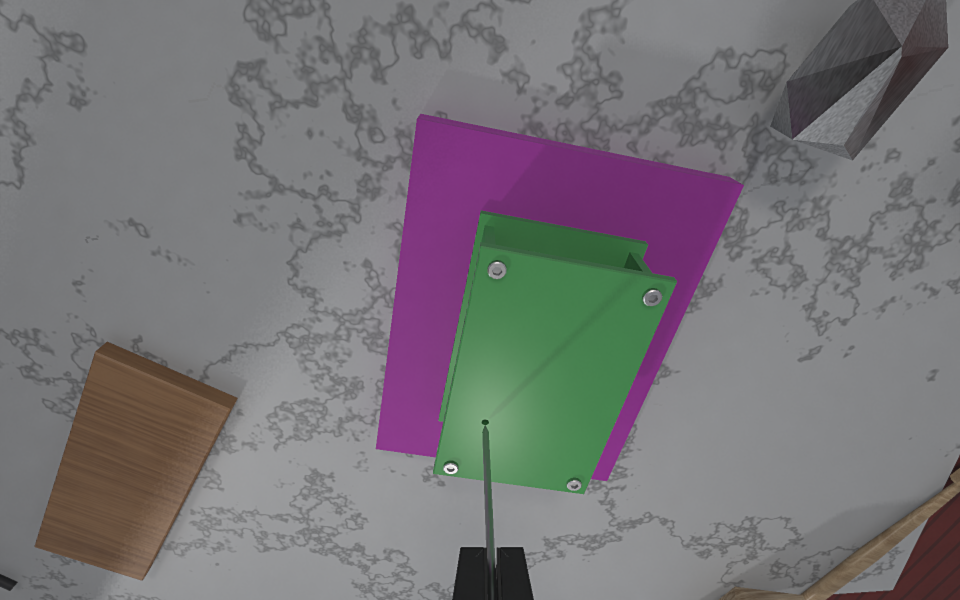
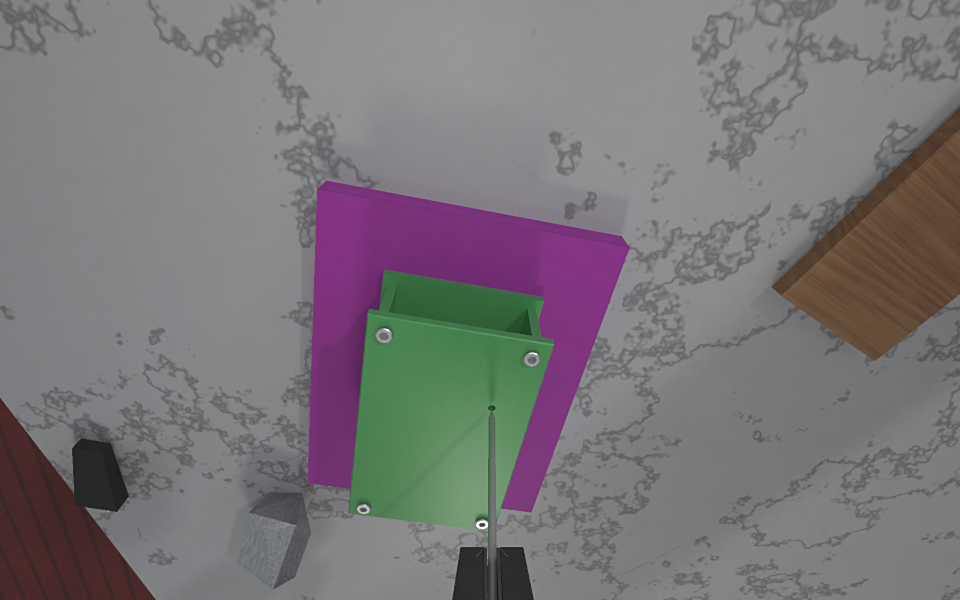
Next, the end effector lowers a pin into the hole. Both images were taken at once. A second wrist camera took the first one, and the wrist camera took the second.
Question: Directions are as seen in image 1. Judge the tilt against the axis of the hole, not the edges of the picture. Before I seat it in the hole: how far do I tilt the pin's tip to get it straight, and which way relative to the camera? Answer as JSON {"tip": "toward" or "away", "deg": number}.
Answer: {"tip": "toward", "deg": 3}
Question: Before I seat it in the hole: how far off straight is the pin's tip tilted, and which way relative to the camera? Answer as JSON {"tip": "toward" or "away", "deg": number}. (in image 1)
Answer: {"tip": "away", "deg": 3}
